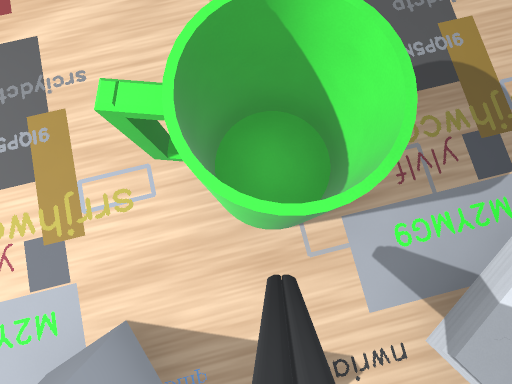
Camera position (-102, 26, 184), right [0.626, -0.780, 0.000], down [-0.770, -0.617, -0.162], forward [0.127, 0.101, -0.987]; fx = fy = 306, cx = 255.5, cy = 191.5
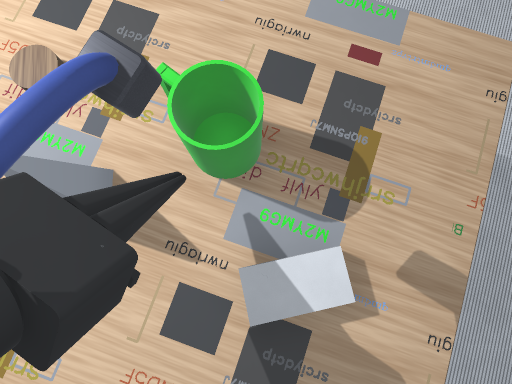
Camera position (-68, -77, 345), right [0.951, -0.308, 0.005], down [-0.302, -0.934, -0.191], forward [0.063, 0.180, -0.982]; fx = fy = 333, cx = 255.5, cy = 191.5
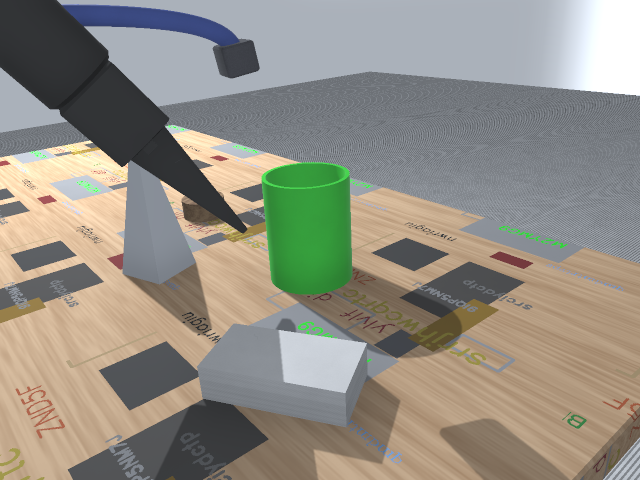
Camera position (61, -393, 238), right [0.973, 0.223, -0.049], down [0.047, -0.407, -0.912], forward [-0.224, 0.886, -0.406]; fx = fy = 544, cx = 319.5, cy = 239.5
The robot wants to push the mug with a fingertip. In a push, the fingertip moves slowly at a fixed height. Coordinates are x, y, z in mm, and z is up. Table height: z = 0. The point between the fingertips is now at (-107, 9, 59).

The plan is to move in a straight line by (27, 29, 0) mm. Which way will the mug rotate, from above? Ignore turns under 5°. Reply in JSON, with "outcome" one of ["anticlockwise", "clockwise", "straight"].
{"outcome": "straight"}

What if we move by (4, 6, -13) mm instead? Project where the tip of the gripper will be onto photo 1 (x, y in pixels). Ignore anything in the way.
(273, 260)
